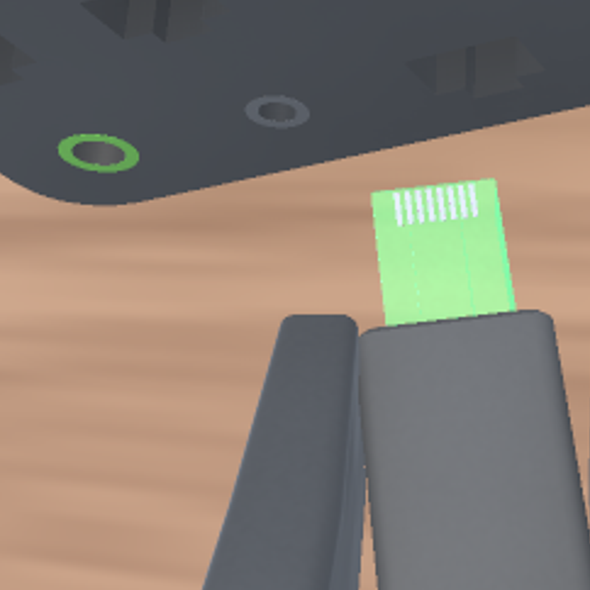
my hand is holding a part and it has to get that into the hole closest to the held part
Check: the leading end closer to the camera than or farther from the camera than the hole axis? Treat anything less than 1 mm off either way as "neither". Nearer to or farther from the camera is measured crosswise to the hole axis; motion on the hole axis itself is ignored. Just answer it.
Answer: neither
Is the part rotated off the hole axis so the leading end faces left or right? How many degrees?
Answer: Left, 8 deg
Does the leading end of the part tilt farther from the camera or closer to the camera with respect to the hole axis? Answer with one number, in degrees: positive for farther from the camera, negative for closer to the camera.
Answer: 5
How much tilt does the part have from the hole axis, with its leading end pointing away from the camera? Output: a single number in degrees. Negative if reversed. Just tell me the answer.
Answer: 5
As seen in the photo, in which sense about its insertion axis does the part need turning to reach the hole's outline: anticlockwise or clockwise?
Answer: anticlockwise
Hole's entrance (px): (474, 66)
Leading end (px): (433, 201)
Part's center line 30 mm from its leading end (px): (475, 504)
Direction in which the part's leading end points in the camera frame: [-0.13, -0.82, 0.56]
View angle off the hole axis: 60 deg
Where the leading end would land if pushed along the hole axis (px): (438, 68)
